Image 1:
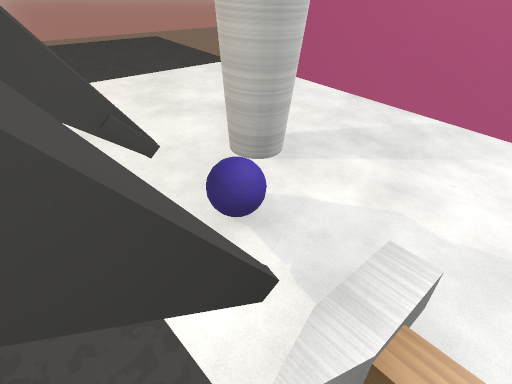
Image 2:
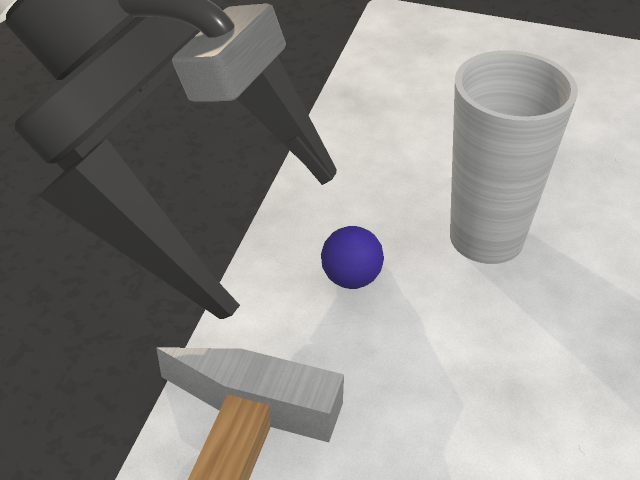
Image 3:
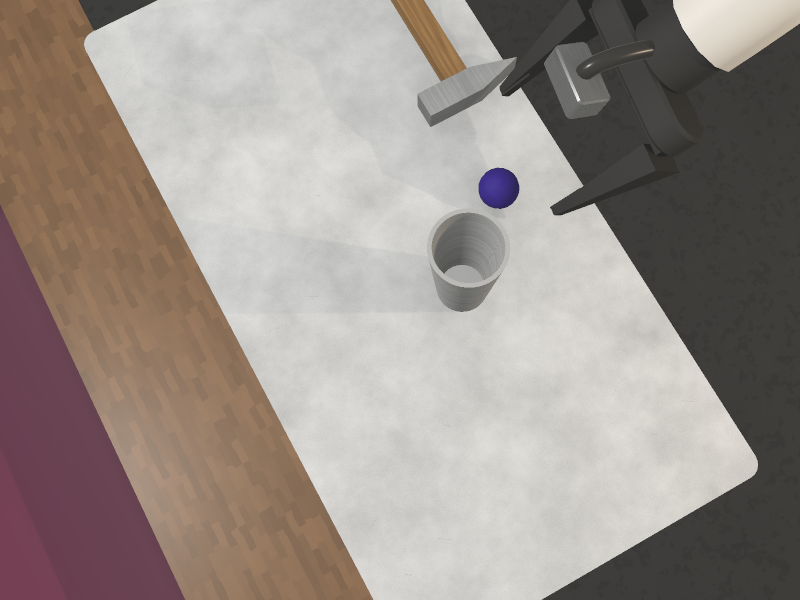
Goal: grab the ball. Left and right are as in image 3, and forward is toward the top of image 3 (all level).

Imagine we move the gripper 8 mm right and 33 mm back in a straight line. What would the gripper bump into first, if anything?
Nothing
